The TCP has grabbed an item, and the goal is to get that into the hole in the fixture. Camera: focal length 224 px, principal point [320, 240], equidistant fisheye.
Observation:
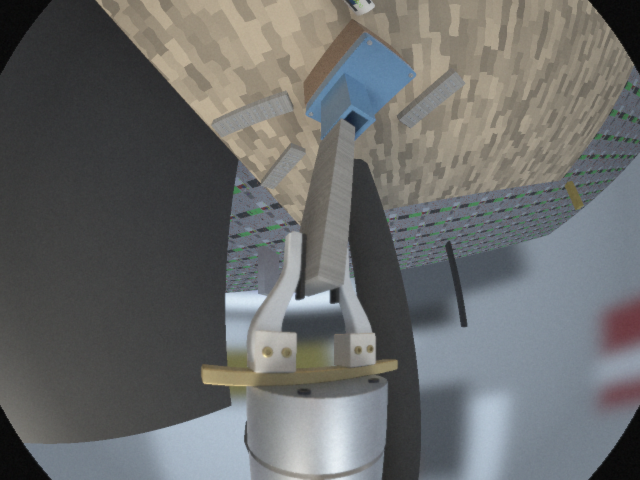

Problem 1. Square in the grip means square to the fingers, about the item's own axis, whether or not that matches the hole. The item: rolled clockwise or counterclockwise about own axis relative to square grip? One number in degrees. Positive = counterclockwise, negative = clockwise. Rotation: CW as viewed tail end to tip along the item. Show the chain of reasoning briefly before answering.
Across its tip, its midline runs from [331, 130] to [342, 137]
Square in the fingers, that would run from [331, 130] to [342, 137]
So it's rolled about 0°
So: 0
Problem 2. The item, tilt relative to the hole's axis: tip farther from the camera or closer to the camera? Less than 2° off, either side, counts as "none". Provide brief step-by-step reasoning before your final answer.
Tip at [337, 134]
50 mm back along its center line: [330, 173]
If it were straight, that would be at [340, 178]
The difference has a component of 4.7 px closer to the camera
At about 0.96 px/mm, that's 4.7 / 0.96 = 4.9 mm
Its tail end leans asin(4.9 / 50) = 6° that way, so its tip points farther from the camera
So: farther
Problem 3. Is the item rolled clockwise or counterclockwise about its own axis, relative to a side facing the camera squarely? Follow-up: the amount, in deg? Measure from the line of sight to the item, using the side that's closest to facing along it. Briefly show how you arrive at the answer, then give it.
Across its tip, its midline runs from [331, 130] to [342, 137]
Square to the camera, that would run from [330, 133] to [343, 135]
So it's rolled about 28° clockwise
So: clockwise, 28°
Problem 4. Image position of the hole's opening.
[347, 129]
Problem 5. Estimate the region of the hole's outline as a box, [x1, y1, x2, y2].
[327, 111, 368, 146]
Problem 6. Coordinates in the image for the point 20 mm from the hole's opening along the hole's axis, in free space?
[349, 144]
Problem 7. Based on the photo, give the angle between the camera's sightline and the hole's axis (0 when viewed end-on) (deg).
37°
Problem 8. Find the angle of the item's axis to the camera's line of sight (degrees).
33°
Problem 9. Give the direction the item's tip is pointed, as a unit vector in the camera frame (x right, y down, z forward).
[0.14, -0.86, 0.49]
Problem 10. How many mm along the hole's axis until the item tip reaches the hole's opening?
2.0 mm
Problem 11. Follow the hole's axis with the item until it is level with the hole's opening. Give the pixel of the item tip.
[336, 132]
